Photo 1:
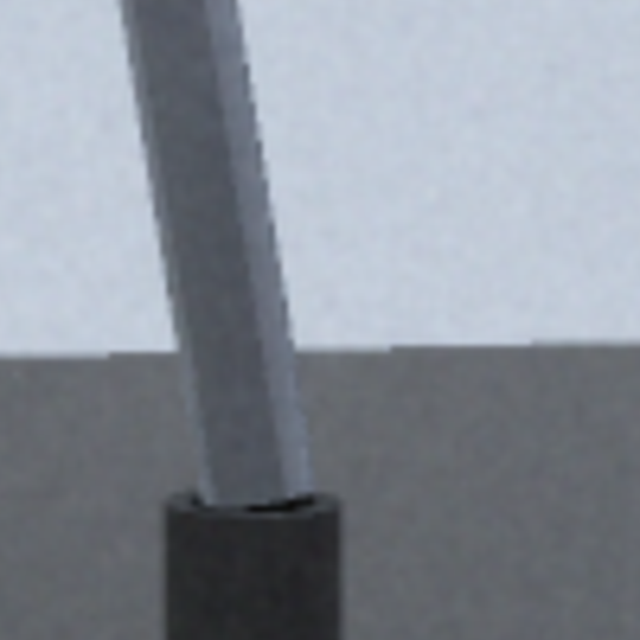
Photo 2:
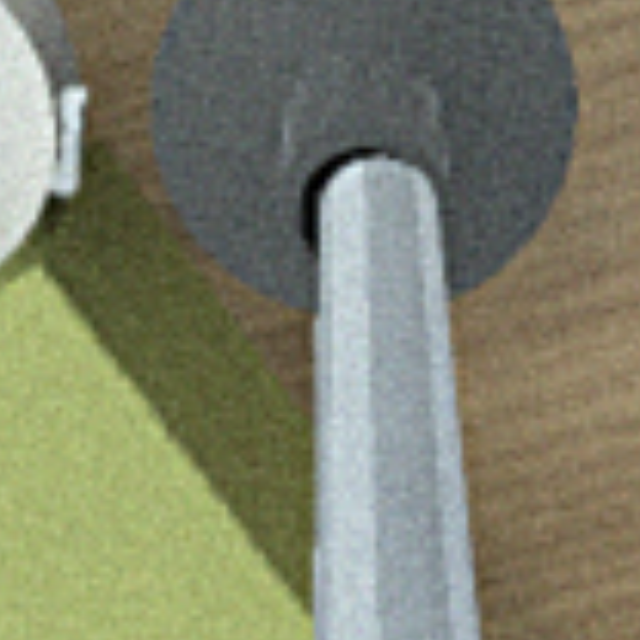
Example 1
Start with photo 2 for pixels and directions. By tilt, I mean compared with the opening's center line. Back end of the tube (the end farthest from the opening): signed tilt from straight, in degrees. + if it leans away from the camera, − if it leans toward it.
9°
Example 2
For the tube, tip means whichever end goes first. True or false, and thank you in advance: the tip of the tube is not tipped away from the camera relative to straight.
True
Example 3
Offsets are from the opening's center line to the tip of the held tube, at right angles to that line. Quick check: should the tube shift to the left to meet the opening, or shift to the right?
It should shift to the left.
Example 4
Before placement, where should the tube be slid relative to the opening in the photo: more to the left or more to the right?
It should be slid more to the left.
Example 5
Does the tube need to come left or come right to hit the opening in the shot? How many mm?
Left, 1.2 mm
